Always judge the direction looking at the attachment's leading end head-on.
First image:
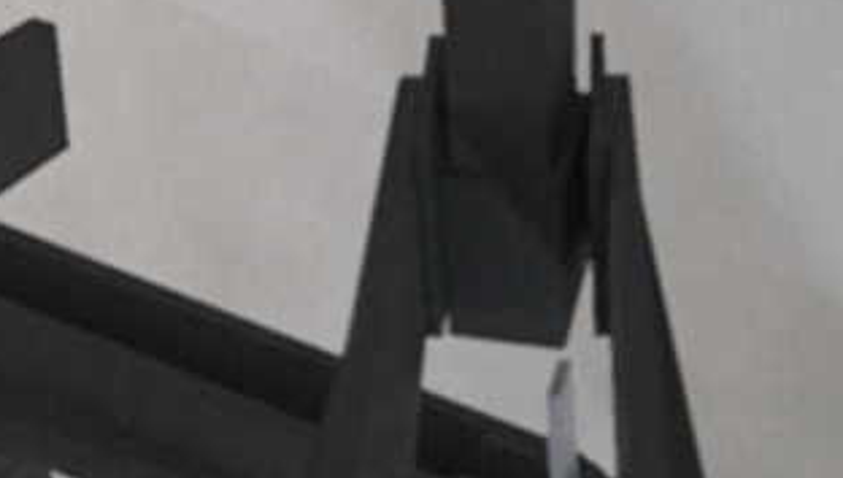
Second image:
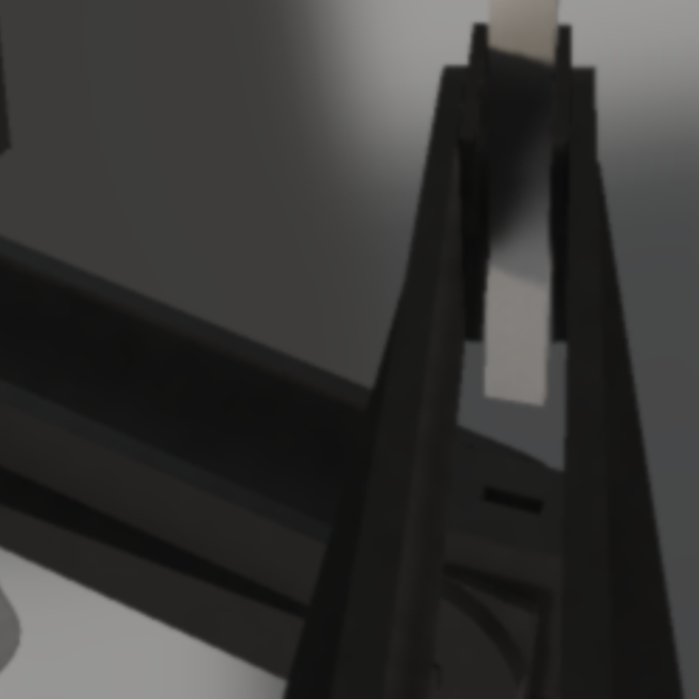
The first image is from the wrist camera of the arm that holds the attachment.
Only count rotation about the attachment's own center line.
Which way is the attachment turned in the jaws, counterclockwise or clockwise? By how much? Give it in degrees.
11° counterclockwise

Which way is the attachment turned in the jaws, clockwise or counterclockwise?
Counterclockwise

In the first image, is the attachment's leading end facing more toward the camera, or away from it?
Away
